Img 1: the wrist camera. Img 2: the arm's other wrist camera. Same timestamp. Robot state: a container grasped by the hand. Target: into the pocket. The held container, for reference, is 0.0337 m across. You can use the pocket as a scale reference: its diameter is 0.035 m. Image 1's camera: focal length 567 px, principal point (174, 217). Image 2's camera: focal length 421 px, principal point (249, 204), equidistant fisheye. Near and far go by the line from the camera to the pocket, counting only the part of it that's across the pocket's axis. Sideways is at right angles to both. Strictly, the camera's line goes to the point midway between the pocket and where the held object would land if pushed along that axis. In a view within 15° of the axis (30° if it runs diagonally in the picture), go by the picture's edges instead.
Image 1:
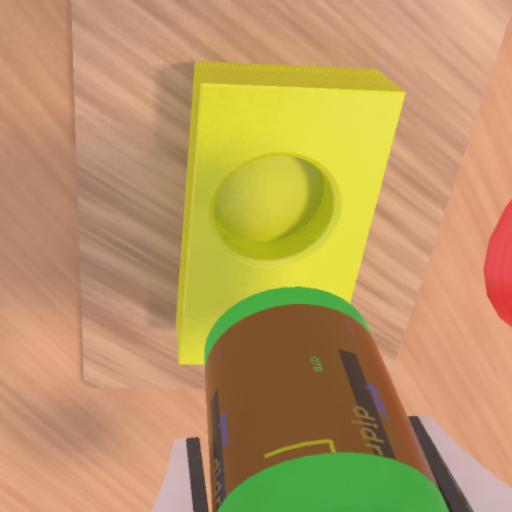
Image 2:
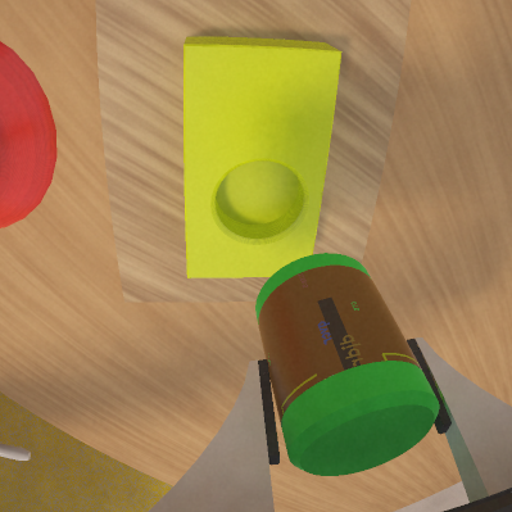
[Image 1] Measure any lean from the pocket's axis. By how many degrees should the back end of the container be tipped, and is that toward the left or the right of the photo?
2.3°, toward the right.
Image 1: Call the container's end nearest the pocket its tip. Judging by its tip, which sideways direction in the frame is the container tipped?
Right
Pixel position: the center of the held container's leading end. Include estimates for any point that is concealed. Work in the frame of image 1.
(285, 346)
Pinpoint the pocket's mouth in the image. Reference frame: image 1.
(275, 213)
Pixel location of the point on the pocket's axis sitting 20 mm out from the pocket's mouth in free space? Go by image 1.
(289, 251)
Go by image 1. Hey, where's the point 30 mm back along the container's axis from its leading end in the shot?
(315, 476)
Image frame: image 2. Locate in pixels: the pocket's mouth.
(260, 204)
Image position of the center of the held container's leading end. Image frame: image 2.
(313, 296)
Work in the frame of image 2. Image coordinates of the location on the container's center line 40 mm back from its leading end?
(357, 414)
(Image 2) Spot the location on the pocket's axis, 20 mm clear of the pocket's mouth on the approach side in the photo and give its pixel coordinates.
(267, 232)
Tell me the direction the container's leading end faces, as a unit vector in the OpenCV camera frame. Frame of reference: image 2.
[-0.14, -0.49, 0.86]
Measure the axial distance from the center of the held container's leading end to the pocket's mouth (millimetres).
55 mm
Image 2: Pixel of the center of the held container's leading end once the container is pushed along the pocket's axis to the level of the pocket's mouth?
(281, 201)
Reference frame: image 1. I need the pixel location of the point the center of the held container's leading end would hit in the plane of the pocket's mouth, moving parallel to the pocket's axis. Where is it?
(246, 215)
